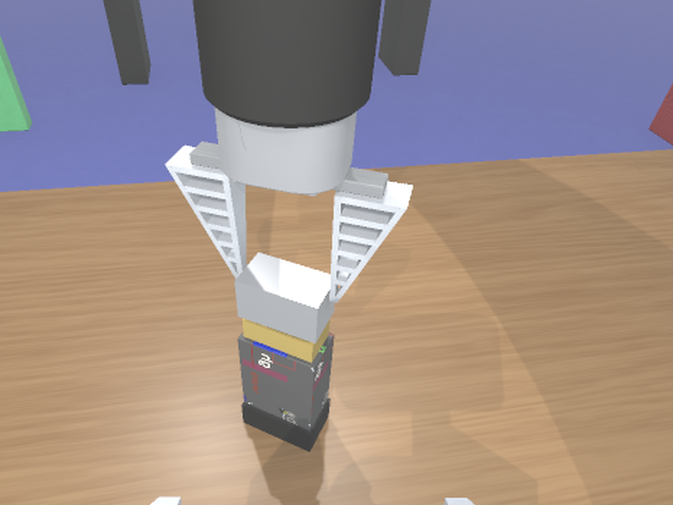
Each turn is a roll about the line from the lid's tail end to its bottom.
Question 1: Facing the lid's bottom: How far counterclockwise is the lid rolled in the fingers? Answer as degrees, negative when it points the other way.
7.4
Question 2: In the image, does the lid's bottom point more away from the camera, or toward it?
Away
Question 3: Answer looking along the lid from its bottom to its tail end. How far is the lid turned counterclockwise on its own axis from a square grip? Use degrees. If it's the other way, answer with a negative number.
7.4
